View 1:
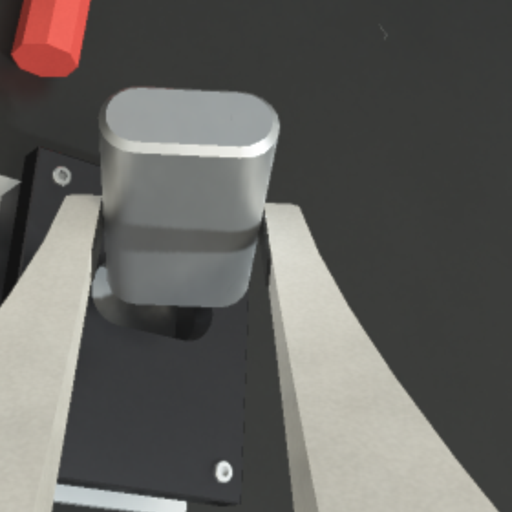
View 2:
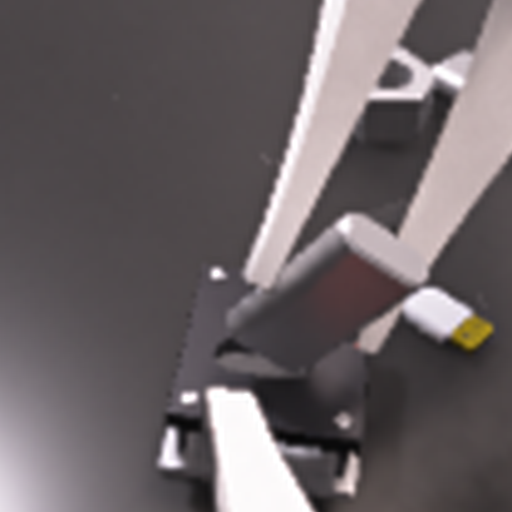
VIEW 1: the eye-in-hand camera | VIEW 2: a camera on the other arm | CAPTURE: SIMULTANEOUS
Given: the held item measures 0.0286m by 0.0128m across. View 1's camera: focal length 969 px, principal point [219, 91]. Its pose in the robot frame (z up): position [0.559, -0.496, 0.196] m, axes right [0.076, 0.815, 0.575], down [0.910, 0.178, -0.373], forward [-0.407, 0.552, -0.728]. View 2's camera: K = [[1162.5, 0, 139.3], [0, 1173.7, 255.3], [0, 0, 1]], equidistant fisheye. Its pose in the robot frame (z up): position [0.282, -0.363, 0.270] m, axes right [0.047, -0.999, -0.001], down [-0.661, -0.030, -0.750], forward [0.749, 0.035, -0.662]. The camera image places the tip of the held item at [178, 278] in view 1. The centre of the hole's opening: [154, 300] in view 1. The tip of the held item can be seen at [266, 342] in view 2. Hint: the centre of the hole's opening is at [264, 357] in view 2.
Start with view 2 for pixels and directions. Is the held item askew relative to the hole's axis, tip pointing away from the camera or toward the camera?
Away
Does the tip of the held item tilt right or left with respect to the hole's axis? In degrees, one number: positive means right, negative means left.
-31
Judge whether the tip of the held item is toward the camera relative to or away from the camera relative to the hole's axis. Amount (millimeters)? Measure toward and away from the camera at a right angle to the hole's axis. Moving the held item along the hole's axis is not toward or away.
2.4 mm toward
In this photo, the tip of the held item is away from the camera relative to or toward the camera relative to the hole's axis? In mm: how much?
2.4 mm toward
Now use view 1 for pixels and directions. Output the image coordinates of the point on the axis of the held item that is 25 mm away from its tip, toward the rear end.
[182, 216]
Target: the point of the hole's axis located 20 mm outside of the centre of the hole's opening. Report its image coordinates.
[209, 277]
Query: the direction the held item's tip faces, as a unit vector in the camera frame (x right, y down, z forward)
[-0.07, 0.61, 0.79]
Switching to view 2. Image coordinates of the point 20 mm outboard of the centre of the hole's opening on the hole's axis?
[270, 307]
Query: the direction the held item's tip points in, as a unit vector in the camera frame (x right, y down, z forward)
[-0.48, 0.47, 0.74]
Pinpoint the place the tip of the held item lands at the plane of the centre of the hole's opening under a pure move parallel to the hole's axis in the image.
[264, 363]
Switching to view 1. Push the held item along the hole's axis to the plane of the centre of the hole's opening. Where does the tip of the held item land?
[154, 288]
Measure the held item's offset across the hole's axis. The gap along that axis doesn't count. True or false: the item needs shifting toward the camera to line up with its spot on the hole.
True
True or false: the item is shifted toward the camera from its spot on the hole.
False
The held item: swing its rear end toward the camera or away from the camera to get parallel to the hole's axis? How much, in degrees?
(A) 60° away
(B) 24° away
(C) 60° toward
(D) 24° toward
B
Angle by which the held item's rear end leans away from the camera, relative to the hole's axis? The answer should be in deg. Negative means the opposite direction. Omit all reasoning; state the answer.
-24
